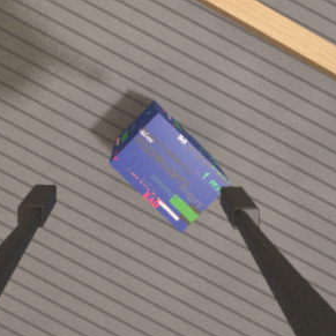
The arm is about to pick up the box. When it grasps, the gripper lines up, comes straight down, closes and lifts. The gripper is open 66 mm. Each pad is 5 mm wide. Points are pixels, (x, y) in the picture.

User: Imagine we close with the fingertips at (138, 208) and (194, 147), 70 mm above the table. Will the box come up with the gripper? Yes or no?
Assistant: No
